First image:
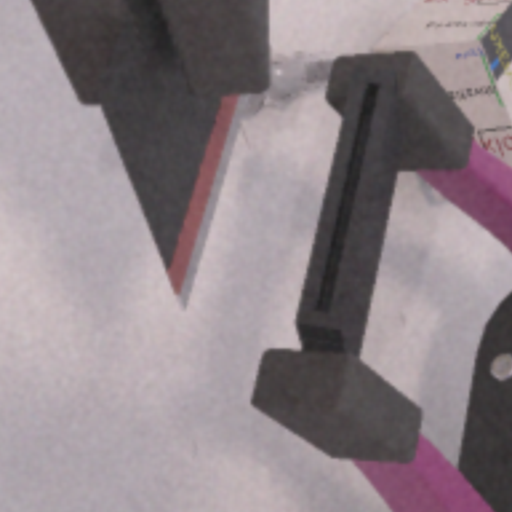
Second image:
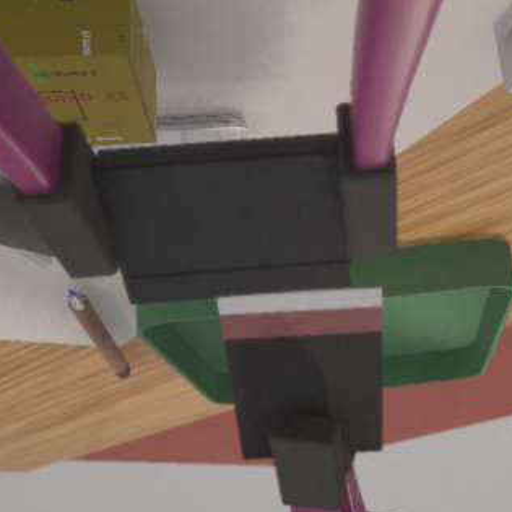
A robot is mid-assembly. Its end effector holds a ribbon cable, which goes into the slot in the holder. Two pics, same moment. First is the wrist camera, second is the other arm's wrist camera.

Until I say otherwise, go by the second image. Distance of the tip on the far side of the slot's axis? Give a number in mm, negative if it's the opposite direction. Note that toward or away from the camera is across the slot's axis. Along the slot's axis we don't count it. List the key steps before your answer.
The second image: tip at (299, 292), slot at (242, 284)
The first image: tip at (219, 187), slot at (348, 190)
Let g be the gap along the axis, d the offset away from the second image's camera, and s the offset to the right in the second image
s ≈ 8.8 mm
In the second image it looks 3.1 mm out along the axis: 0.78 g - 0.63 d + 0.03 s = 3.1
In the first image it looks -13.5 mm across the axis (right is positive): -0.89 d - 0.46 s = -13.5
Solving: g = 12.2 mm, d = 10.6 mm
=> 10.6

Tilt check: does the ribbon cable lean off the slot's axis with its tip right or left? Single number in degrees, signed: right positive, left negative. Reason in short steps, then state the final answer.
Tip at (299, 292)
30 mm back along its center line: (309, 409)
If it were straight, that would be at (316, 409)
The difference has a component of 6.7 px left
At about 5.21 px/mm, that's 6.7 / 5.21 = 1.3 mm
Its rear end leans asin(1.3 / 30) = 2° that way, so its tip points right
=> 2

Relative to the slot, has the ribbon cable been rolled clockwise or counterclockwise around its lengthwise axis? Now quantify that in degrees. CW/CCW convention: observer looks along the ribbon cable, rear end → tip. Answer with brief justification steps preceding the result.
Across its tip, its midline runs from (220, 296) to (377, 288)
Matched to the slot, that would run from (220, 295) to (377, 288)
So it's rolled about 0°
=> 0°

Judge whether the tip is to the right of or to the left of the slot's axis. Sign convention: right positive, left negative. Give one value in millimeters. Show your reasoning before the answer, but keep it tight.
Tip at (299, 292), slot at (242, 284)
Gap along the axis ≈ 12.4 mm
Pushed straight in, it lands at (291, 234)
Its miss has a component of 56.5 px right
Scale that way ≈ 6.4 px/mm
Offset = 56.5 / 6.4 = 8.8 mm
=> 8.8

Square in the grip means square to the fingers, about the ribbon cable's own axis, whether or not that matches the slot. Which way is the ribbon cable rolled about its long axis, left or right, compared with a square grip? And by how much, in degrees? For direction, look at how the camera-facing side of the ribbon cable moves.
Right, 15°
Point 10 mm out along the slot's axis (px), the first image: (342, 153)
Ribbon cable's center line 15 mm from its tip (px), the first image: (200, 118)
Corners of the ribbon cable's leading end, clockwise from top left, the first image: (248, 80), (253, 81), (187, 304), (182, 303)
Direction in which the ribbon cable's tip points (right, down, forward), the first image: [-0.02, 0.54, 0.84]
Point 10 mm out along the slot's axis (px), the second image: (251, 332)
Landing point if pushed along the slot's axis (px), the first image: (234, 232)

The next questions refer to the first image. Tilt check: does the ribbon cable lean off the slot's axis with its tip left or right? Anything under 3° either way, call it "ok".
ok

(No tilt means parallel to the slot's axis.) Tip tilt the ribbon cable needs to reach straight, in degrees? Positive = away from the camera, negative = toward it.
+2°
